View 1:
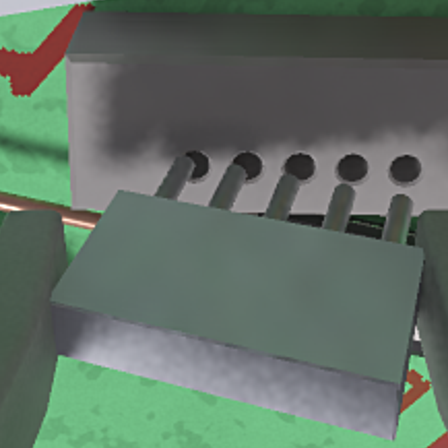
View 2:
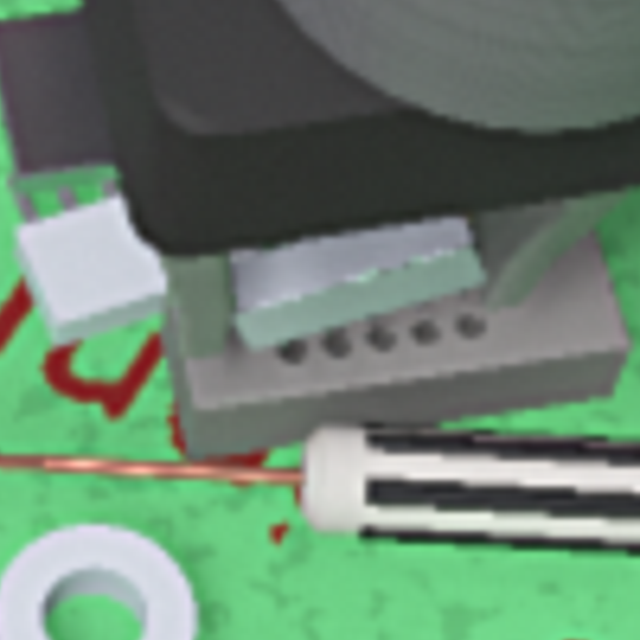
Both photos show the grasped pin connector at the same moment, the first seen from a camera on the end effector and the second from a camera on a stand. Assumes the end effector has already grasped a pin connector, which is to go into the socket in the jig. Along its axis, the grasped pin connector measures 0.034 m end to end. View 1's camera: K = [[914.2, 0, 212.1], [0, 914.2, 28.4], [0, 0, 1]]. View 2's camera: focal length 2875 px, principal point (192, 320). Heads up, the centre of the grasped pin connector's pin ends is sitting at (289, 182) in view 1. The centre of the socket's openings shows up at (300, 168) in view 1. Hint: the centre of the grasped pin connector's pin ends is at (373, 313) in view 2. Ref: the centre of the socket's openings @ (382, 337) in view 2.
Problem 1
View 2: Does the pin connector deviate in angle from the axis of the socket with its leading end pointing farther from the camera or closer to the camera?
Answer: Farther
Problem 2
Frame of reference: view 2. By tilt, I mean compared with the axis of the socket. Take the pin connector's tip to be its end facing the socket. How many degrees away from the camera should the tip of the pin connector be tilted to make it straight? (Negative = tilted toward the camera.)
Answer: -17°
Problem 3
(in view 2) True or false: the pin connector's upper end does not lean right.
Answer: true
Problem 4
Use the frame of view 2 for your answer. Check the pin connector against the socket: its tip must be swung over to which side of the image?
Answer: Left
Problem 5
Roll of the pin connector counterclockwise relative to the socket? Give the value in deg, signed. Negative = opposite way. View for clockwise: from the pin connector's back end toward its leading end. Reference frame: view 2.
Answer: 1
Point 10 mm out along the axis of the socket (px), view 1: (305, 202)
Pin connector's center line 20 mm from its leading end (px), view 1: (250, 280)
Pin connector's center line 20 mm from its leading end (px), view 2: (356, 280)
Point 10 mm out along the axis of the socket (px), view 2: (389, 308)
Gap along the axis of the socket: 6.7 mm
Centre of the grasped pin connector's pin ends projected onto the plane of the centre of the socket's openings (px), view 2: (368, 332)
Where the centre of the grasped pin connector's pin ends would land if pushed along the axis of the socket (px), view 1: (286, 160)
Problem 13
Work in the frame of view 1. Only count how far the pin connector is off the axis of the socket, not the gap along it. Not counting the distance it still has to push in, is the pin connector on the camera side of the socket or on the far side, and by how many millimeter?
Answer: On the camera side, 1.6 mm.
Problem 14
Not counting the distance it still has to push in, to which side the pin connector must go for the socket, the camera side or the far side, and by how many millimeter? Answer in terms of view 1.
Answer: To the far side, 1.6 mm.
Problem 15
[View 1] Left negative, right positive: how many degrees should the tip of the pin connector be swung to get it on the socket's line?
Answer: -19°
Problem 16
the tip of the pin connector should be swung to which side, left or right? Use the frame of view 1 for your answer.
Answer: left
